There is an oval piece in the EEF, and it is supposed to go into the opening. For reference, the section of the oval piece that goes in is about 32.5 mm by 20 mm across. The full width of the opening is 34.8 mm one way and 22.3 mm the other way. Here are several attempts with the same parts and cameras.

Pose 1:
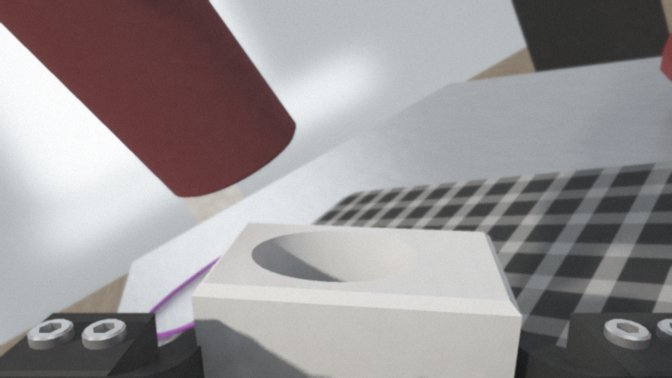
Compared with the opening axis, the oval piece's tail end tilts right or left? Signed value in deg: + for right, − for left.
-30
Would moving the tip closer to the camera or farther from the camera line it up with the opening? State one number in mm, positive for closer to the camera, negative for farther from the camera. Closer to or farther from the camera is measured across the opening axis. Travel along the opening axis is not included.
13.2
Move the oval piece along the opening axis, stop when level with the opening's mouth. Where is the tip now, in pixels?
(241, 233)
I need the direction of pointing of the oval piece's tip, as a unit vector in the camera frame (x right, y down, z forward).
[0.48, 0.67, 0.56]

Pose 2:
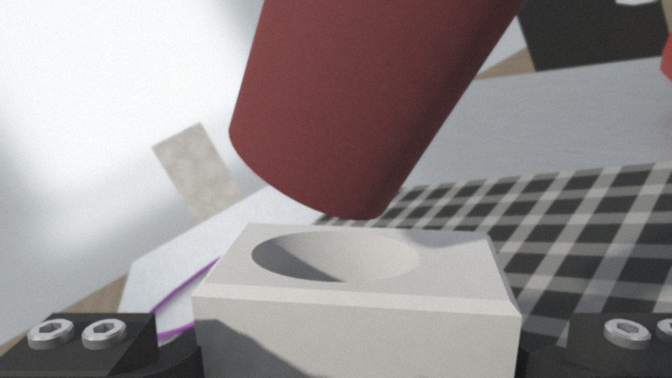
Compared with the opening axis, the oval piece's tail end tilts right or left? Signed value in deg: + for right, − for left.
21
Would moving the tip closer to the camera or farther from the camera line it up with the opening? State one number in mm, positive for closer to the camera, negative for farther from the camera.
-3.5
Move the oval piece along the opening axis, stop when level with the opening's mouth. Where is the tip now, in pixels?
(310, 262)
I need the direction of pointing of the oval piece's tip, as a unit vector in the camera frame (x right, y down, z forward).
[-0.36, 0.66, 0.66]

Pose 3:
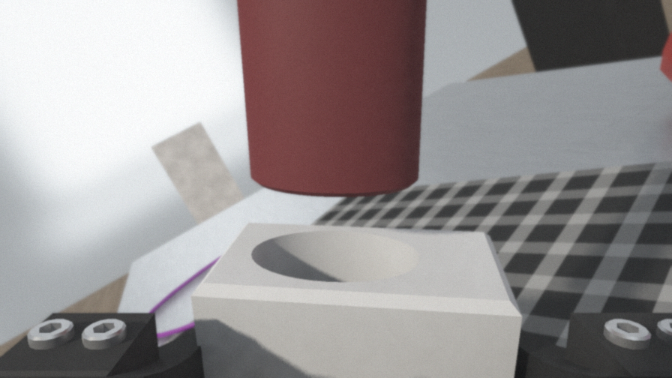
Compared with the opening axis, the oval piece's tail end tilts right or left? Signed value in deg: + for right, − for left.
0
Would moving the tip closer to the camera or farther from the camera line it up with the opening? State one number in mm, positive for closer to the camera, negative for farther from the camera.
0.0
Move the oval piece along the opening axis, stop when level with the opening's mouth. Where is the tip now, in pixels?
(334, 253)
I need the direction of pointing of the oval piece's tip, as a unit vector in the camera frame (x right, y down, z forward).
[0.01, 0.94, 0.34]

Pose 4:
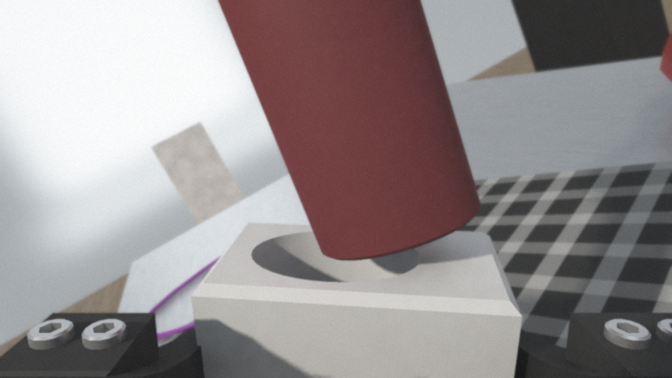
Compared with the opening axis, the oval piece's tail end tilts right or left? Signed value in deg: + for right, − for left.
-20
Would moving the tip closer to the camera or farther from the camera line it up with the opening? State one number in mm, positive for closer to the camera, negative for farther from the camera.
-1.3
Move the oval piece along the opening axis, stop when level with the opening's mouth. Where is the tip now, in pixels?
(399, 257)
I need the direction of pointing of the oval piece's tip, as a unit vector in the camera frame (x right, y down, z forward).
[0.35, 0.90, 0.27]

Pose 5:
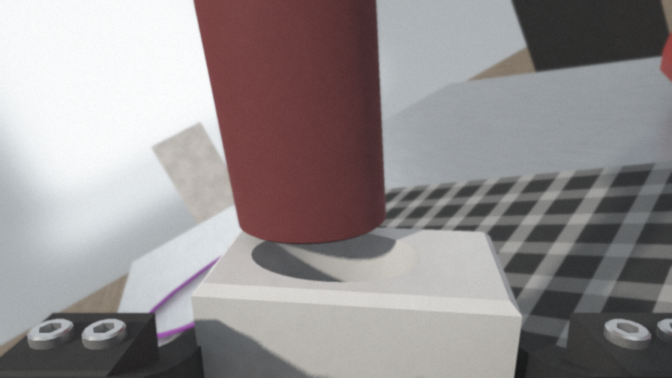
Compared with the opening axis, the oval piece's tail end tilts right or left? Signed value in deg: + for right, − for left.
-4
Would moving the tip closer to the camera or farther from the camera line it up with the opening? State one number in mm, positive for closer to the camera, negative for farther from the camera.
8.5
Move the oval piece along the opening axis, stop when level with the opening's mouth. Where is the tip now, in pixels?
(312, 236)
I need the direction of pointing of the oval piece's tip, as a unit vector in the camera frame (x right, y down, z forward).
[0.09, 0.89, 0.44]

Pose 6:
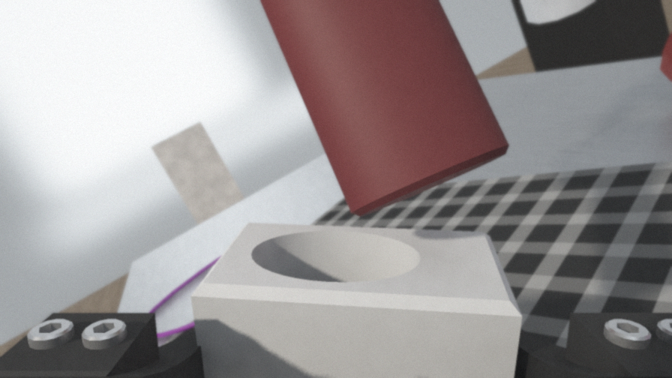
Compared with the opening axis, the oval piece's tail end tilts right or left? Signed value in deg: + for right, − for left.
-25
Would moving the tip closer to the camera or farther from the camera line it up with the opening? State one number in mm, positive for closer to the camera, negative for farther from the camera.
-0.5
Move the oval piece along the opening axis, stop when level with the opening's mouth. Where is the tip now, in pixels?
(428, 258)
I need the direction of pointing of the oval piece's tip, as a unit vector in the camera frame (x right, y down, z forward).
[0.39, 0.91, -0.12]

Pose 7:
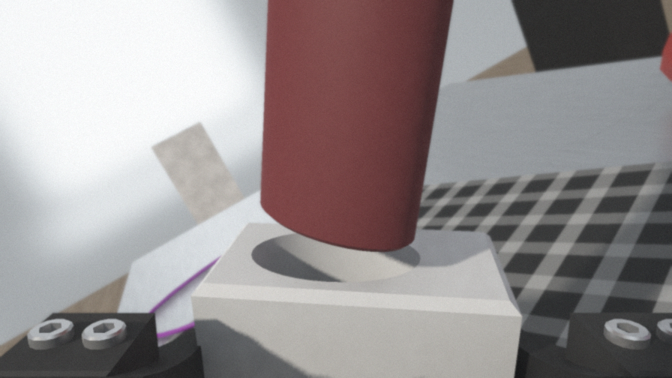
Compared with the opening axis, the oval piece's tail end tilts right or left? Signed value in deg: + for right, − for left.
6
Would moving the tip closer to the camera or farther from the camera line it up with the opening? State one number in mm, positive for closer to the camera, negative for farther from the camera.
-4.0
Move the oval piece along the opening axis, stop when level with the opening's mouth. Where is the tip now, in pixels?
(333, 263)
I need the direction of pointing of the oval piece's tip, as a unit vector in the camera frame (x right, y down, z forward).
[-0.09, 0.93, 0.35]
